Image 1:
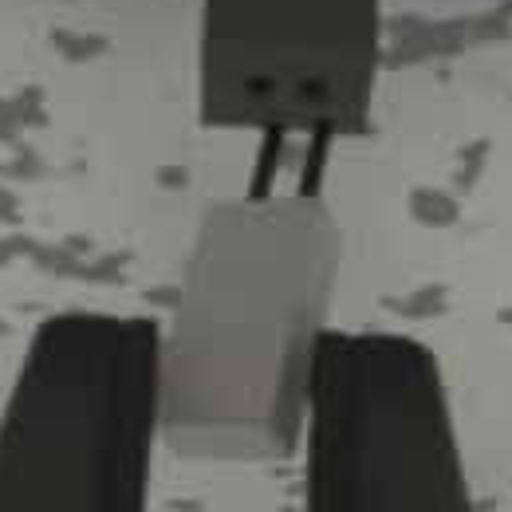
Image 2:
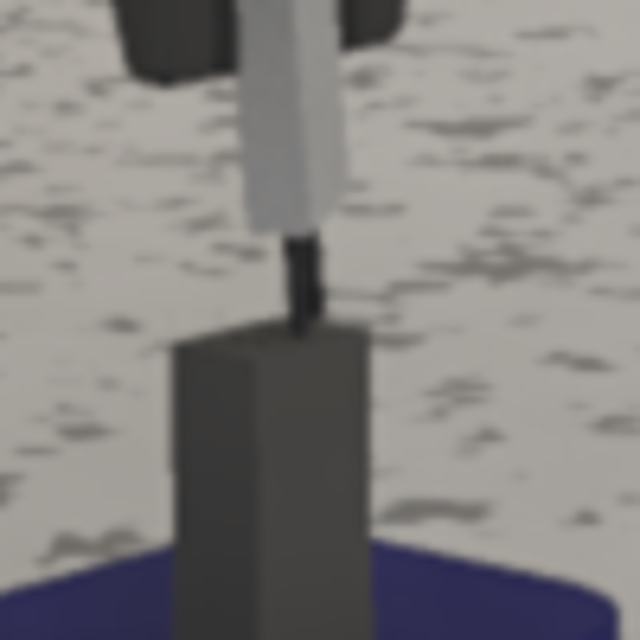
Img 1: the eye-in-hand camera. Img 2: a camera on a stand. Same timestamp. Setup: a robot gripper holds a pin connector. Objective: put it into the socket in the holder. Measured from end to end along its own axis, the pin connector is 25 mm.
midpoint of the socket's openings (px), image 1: [286, 89]
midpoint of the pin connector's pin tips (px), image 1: [300, 127]
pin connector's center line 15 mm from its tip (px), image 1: [253, 310]
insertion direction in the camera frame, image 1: [0.04, -0.87, 0.48]
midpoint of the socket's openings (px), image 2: [269, 336]
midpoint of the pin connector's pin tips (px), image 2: [308, 324]
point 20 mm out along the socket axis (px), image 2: [266, 41]
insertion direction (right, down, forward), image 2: [0.05, 0.98, 0.20]
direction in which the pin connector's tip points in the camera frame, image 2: [0.13, 0.93, 0.33]
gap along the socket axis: 1.0 mm
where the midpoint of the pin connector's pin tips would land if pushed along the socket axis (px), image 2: [308, 338]
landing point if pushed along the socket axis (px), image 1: [300, 116]

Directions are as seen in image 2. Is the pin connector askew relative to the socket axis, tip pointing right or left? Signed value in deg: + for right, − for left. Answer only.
+4

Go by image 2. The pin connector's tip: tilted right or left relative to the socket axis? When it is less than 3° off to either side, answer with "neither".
right

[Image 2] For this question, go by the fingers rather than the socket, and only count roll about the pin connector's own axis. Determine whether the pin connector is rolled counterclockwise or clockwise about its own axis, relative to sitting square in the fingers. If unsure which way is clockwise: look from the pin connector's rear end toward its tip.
counterclockwise

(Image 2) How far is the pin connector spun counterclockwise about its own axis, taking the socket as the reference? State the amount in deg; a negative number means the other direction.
+23

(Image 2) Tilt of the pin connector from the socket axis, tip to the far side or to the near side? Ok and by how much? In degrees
9° to the far side

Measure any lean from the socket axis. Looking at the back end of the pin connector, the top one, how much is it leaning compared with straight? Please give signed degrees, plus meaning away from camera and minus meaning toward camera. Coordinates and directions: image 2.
-9°

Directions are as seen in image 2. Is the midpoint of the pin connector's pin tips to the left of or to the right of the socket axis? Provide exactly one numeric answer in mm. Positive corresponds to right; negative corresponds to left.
+2.6

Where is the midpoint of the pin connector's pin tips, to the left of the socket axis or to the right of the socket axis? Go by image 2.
right

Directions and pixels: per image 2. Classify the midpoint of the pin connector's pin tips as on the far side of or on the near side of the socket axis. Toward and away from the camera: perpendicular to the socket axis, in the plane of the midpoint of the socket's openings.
near side

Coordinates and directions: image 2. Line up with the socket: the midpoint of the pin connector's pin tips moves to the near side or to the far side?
far side
